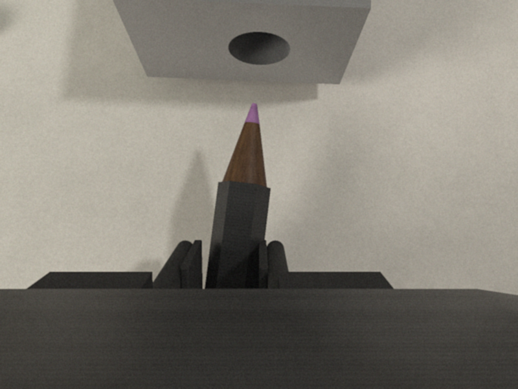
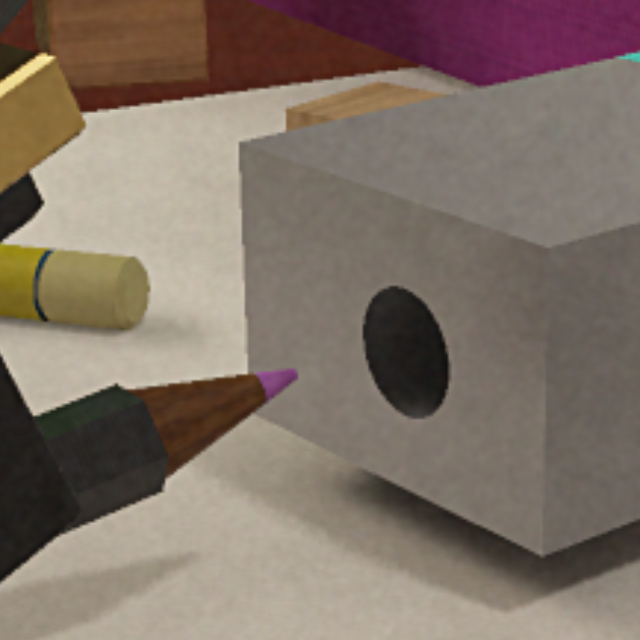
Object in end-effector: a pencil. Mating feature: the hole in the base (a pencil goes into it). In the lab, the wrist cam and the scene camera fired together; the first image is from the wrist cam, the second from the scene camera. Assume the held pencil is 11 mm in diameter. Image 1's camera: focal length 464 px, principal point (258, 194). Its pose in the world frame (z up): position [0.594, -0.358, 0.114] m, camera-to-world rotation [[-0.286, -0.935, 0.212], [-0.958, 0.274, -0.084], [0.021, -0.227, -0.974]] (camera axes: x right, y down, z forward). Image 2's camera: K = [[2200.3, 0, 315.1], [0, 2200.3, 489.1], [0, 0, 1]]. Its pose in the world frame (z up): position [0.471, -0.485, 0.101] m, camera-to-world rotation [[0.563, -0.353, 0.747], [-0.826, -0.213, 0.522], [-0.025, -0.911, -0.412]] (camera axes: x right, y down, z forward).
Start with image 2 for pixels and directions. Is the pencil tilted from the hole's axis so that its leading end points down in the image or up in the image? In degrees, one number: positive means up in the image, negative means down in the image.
5
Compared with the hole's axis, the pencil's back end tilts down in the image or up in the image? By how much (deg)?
down, 5°
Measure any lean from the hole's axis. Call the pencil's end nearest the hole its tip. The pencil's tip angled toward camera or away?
toward
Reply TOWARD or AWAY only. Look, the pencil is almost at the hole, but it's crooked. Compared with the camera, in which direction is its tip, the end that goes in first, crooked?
TOWARD
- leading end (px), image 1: (254, 103)
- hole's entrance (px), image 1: (259, 49)
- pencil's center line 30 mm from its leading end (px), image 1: (236, 246)
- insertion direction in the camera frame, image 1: [0.03, -0.97, 0.23]
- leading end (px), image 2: (294, 373)
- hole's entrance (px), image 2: (405, 353)
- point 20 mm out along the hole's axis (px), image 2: (242, 402)
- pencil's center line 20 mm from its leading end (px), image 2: (114, 448)
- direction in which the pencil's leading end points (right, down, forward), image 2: [0.83, -0.37, 0.42]
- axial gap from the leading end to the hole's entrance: 13.3 mm
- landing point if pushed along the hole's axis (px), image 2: (401, 341)
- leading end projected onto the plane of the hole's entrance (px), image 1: (256, 46)
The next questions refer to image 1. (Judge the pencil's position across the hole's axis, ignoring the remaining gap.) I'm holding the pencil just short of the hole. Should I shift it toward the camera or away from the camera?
I should shift it away from the camera.
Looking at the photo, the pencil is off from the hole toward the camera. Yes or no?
Yes
